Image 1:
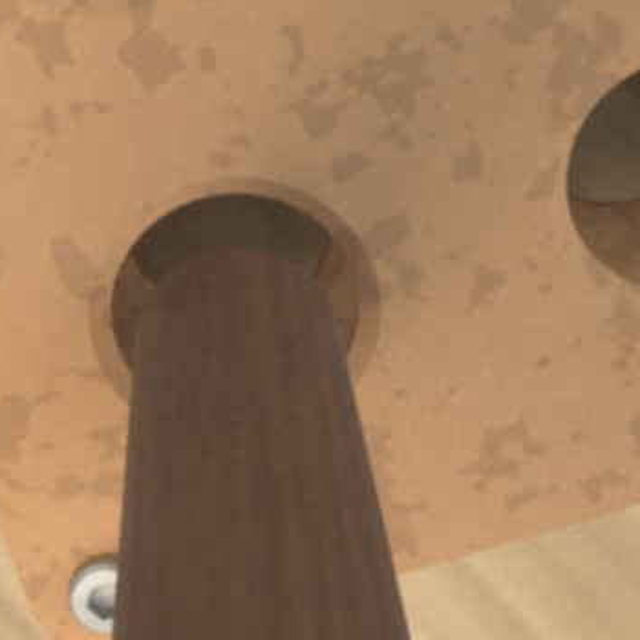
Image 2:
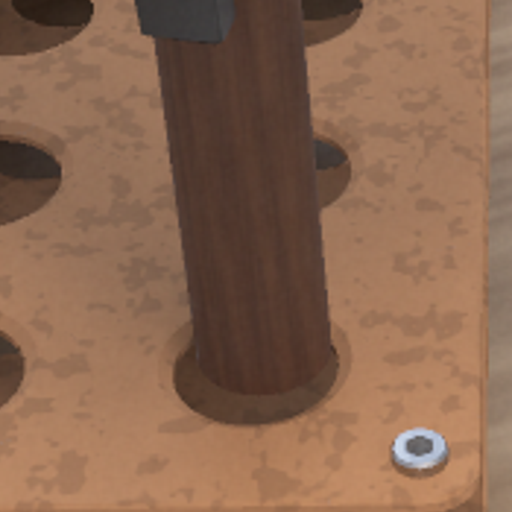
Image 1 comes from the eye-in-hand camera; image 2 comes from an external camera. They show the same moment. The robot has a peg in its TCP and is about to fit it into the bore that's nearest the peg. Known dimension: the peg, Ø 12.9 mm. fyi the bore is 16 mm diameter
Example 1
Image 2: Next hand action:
It's lined up and straight, so guide it straight in.
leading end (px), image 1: [237, 343]
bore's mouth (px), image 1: [235, 315]
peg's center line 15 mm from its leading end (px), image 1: [246, 459]
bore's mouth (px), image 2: [254, 362]
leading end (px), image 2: [264, 350]
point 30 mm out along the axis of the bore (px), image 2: [225, 106]
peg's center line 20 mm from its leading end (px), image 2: [245, 182]
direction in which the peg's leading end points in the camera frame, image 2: [0.06, 0.72, 0.69]
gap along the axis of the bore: 1.7 mm
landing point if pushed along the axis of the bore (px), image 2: [265, 363]
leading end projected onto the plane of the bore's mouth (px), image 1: [237, 331]
